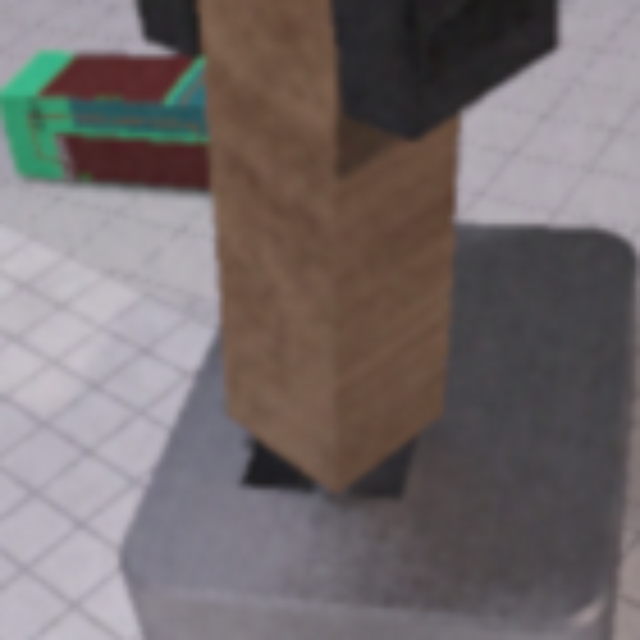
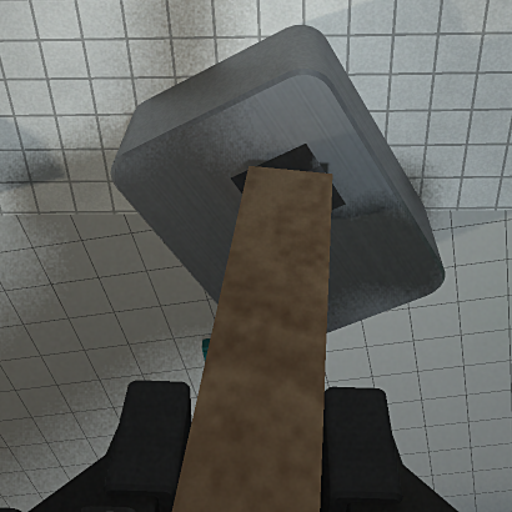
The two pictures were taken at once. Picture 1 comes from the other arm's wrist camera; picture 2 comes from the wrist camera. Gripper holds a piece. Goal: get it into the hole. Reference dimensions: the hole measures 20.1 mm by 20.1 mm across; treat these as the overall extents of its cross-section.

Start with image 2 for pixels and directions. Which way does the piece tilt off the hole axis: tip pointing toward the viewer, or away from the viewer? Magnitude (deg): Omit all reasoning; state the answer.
3° toward

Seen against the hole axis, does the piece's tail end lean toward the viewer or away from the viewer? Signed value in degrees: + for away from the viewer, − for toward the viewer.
3

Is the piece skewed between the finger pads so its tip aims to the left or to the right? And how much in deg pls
5° right

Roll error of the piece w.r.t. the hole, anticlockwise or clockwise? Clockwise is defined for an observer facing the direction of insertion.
clockwise

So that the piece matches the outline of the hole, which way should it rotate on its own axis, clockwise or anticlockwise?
anticlockwise

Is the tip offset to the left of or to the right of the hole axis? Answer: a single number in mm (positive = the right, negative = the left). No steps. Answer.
0.0

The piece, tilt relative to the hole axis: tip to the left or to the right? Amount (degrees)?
6° right

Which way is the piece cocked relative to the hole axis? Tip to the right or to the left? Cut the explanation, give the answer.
right

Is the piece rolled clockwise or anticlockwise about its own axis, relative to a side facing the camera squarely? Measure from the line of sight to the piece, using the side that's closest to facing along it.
anticlockwise

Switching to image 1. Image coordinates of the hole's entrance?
(337, 436)

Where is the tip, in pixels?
(334, 421)

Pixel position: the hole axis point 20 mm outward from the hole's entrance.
(318, 310)

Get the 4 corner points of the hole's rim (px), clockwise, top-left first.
(279, 379), (429, 388), (401, 500), (238, 486)

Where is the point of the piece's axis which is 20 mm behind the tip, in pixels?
(334, 294)

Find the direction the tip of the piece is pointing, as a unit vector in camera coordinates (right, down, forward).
[0.02, 0.80, 0.60]

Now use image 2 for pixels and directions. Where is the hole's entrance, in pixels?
(288, 191)

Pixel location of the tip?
(288, 198)

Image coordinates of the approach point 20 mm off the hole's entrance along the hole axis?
(289, 253)

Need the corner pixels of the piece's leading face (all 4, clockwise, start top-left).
(253, 166), (328, 174), (322, 228), (252, 221)

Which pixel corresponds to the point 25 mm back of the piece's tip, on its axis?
(277, 286)

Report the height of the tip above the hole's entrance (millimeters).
2.6

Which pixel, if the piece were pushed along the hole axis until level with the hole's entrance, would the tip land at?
(288, 191)

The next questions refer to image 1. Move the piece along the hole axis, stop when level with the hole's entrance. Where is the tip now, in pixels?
(337, 436)
